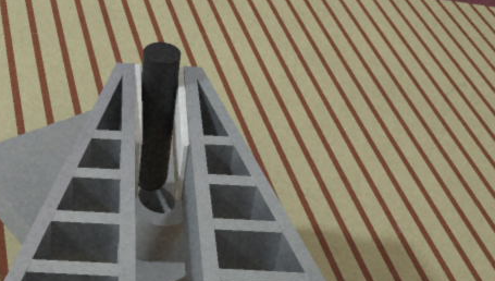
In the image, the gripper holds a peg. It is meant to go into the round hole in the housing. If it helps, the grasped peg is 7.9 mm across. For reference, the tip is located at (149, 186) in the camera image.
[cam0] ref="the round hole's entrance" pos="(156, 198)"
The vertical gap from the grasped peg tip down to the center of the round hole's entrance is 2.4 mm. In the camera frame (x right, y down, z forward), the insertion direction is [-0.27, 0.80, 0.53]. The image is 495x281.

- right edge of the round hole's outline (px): (174, 206)
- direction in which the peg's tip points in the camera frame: [-0.05, 0.84, 0.53]
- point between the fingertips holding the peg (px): (156, 92)
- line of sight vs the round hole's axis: 48°
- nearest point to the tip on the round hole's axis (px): (159, 191)
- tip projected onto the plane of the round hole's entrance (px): (146, 193)
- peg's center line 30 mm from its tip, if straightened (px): (189, 87)
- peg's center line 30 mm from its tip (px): (159, 81)
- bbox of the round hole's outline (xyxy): [138, 184, 175, 213]
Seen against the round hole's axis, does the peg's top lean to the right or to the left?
left
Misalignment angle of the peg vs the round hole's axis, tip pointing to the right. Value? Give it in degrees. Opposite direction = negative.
12
